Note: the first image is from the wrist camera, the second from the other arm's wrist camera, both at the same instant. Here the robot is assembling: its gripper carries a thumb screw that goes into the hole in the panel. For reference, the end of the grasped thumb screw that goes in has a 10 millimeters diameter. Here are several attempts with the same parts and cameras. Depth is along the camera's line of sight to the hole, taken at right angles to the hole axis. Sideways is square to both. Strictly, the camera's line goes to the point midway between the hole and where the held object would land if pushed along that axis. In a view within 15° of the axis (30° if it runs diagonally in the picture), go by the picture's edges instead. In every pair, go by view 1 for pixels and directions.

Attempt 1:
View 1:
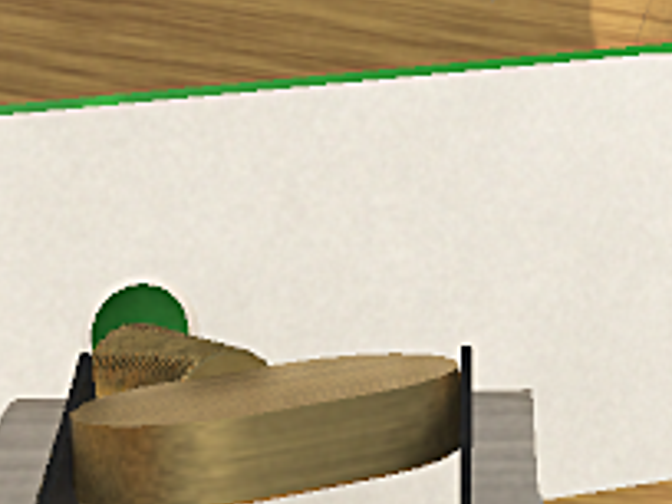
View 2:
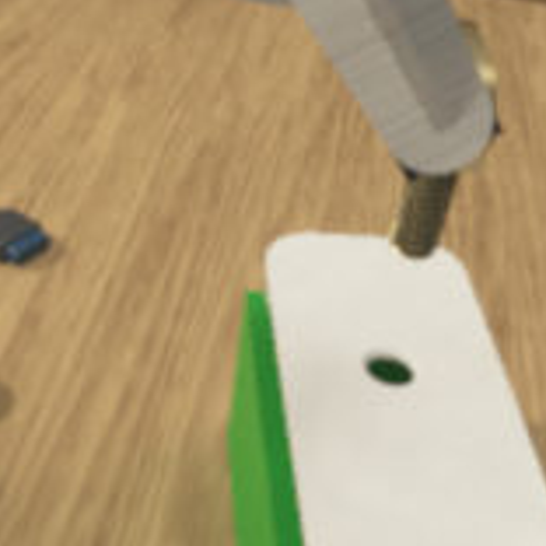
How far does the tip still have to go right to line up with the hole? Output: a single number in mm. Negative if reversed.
2.0
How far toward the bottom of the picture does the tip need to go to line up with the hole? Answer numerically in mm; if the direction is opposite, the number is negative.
-1.2
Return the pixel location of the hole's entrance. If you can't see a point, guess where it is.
[140, 334]

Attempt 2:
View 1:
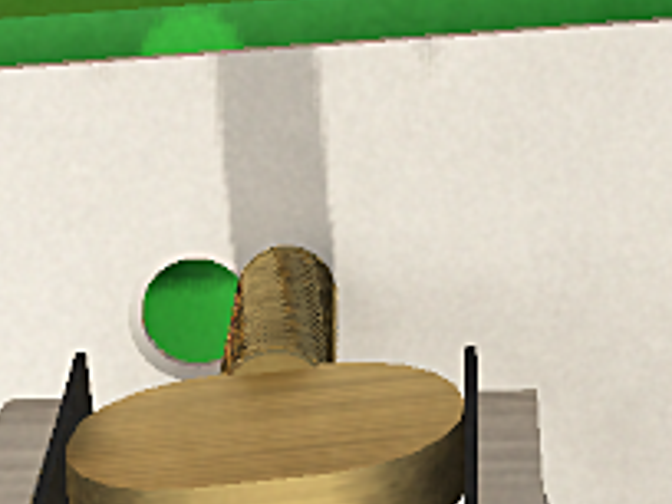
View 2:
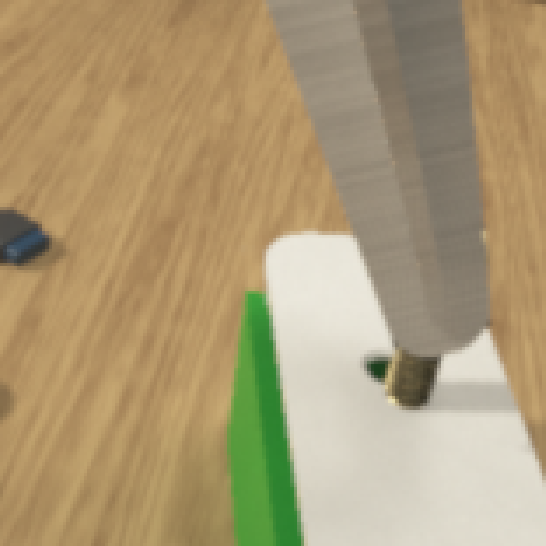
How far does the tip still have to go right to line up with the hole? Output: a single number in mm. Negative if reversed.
-7.5
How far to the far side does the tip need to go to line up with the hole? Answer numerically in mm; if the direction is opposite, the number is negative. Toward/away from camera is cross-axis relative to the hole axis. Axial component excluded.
5.4
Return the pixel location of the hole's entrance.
[194, 315]

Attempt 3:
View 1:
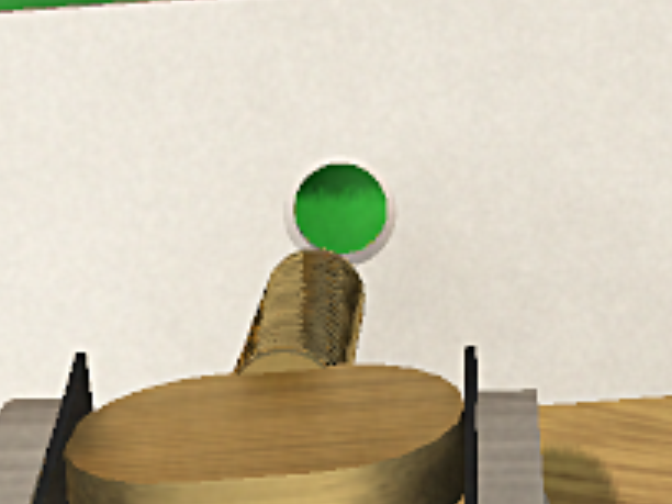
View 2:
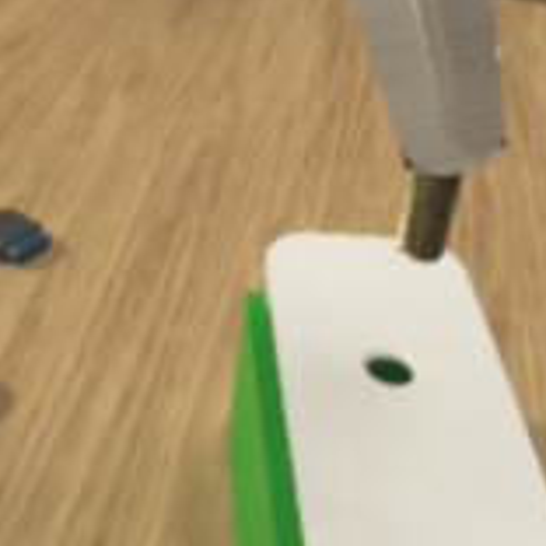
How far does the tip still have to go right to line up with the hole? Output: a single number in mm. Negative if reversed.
0.0
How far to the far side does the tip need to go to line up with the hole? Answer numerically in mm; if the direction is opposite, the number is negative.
0.0
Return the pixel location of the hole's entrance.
[339, 211]

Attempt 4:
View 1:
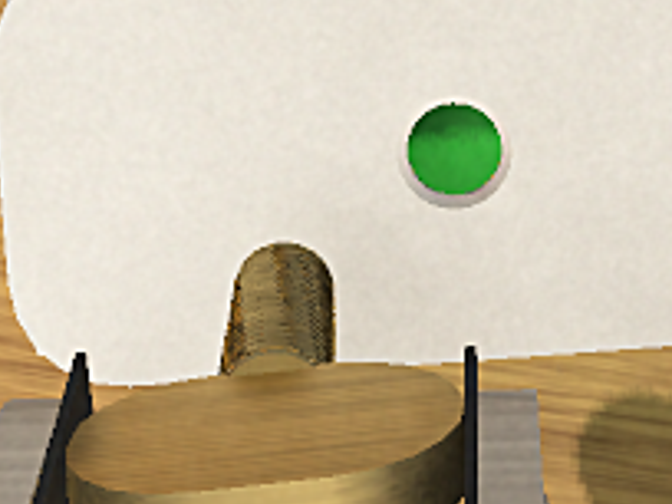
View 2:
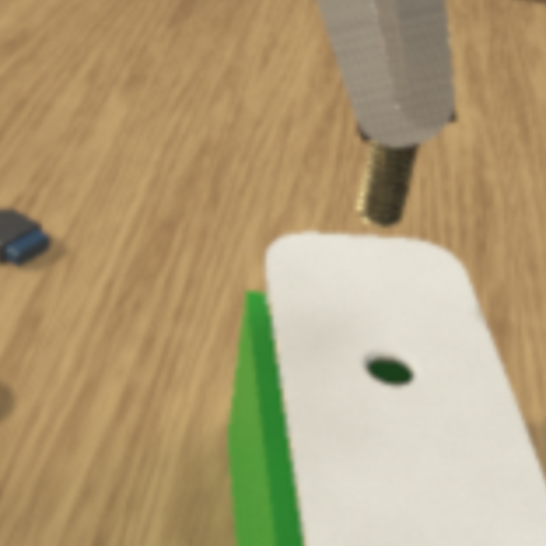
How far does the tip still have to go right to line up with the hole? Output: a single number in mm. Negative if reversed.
14.6
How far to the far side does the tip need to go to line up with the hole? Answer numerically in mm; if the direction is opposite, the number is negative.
-9.0
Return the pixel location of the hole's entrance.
[454, 152]

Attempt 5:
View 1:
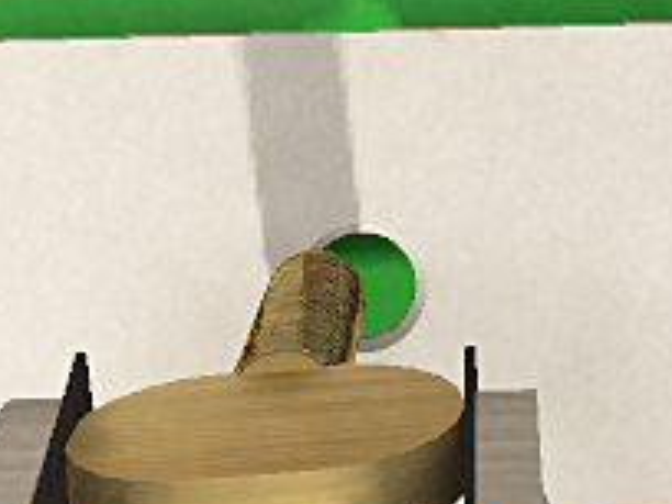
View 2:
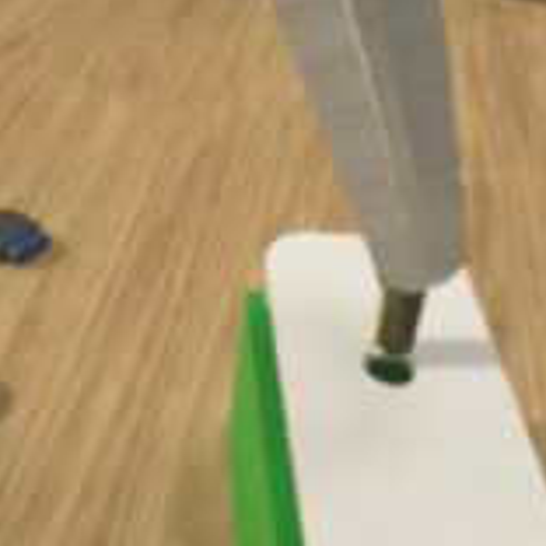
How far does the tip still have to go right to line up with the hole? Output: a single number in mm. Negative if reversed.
4.1
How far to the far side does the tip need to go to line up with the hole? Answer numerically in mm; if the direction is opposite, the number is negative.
-1.1
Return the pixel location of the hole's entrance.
[361, 288]

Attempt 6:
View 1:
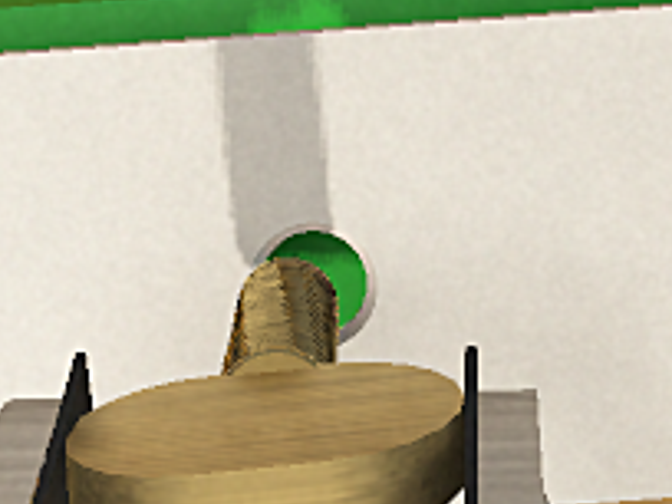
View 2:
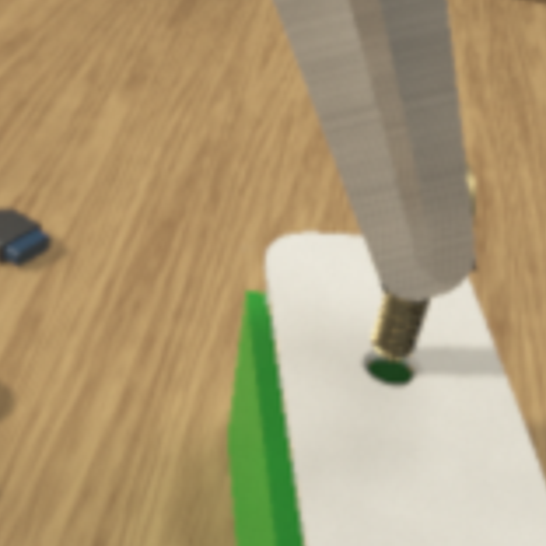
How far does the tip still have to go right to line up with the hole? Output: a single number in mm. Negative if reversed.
1.7
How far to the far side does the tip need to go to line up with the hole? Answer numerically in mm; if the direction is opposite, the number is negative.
-1.0
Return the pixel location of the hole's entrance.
[312, 287]
